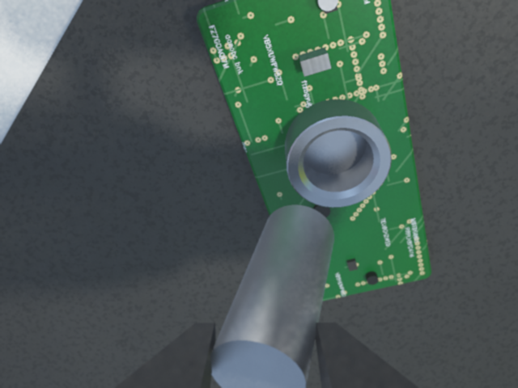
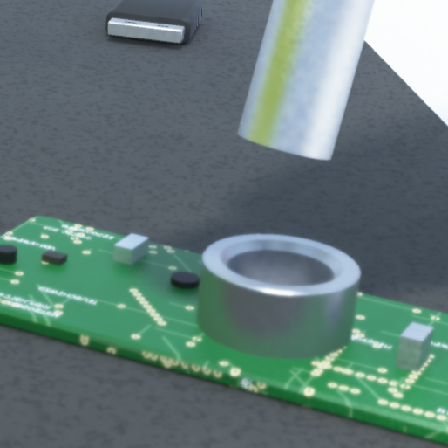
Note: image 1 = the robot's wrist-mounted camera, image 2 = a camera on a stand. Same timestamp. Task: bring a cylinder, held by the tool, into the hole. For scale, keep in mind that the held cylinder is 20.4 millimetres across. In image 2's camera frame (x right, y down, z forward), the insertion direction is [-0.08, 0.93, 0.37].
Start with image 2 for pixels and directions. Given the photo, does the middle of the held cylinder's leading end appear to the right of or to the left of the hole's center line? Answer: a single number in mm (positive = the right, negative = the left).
-2.2

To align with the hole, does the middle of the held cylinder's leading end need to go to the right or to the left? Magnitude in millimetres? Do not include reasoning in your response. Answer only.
Right, 2.2 mm

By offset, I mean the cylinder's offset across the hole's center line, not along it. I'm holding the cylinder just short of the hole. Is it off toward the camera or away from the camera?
It's off away from the camera.

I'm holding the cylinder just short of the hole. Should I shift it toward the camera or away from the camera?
I should shift it toward the camera.

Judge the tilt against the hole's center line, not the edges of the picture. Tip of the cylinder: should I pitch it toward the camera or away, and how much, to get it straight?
Away, 11°

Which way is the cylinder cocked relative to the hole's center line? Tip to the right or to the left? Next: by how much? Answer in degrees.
Left, 9°
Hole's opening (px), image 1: (339, 165)
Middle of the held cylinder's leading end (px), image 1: (299, 234)
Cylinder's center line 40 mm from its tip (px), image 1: (266, 341)
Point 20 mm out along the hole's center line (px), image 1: (349, 200)
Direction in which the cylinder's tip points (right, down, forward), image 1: [0.25, -0.52, 0.82]
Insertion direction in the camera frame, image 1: [0.01, -0.54, 0.84]
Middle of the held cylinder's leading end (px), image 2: (284, 145)
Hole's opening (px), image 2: (281, 262)
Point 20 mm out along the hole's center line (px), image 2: (292, 169)
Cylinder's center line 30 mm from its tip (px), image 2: (322, 6)
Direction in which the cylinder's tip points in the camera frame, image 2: [-0.25, 0.95, 0.19]
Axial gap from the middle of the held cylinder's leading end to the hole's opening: 19.2 mm
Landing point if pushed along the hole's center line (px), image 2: (274, 231)
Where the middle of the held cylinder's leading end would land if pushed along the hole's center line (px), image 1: (295, 198)

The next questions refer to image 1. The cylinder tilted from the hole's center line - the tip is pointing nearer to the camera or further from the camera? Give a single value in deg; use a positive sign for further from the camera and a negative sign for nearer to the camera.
4
